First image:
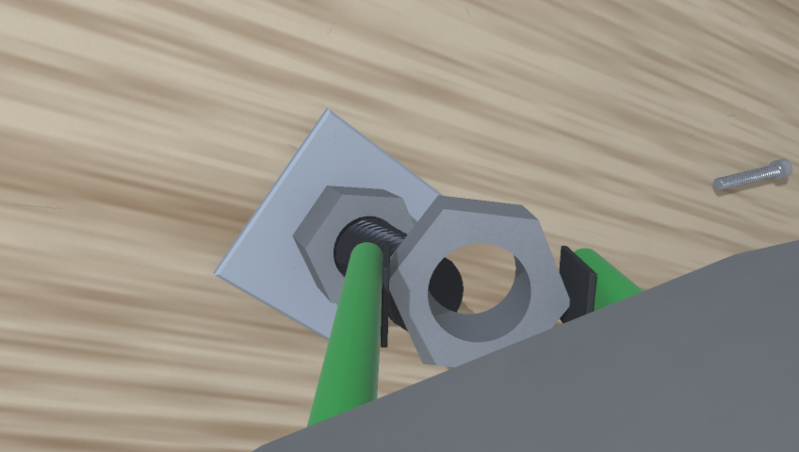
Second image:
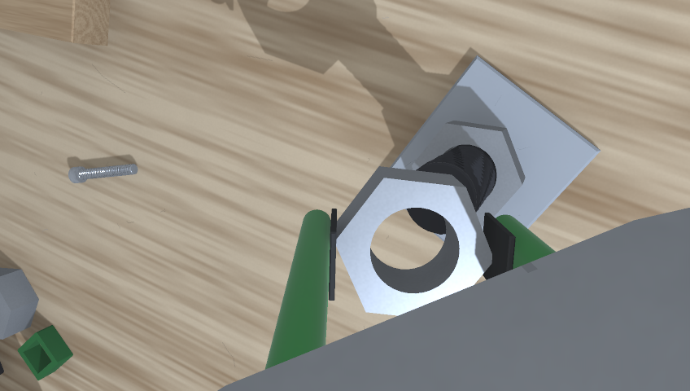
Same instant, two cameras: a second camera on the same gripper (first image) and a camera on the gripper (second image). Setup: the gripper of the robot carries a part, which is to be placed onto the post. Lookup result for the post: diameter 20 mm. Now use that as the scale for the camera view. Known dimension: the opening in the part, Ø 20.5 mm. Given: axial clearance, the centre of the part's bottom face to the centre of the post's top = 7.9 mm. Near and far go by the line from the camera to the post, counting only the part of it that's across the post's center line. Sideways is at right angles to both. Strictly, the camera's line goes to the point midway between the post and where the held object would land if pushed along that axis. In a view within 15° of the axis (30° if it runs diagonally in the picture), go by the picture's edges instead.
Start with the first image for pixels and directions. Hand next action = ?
Tilt the part's tail end 11° toward the top of the picture and 18° to the far side, pivoting on its leading end. Shift the part 10.1 mm toward the bottom of the picture and 1.0 mm to the near side. Then guide it straight on.
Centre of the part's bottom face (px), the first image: (469, 270)
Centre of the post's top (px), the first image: (427, 295)
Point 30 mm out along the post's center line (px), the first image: (490, 342)
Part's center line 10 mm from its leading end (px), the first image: (475, 283)
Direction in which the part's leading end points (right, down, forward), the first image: [-0.01, -0.20, 0.98]
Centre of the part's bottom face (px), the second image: (406, 231)
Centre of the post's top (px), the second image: (439, 198)
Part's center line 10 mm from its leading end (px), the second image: (411, 242)
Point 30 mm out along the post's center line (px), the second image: (411, 224)
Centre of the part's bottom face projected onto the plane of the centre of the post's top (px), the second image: (413, 224)
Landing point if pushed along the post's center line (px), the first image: (454, 261)
